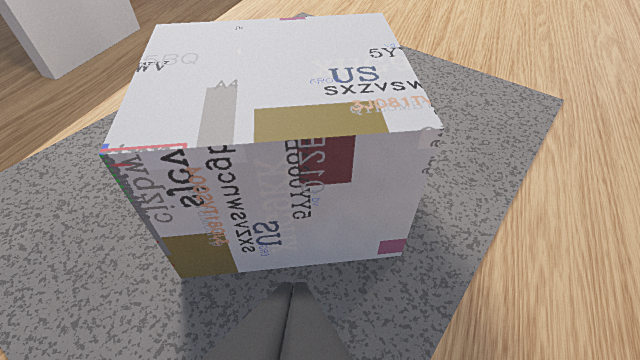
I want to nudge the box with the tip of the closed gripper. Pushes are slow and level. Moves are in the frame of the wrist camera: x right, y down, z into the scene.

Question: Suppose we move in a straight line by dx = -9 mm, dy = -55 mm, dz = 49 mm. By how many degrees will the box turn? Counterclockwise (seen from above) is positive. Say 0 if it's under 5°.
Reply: 0
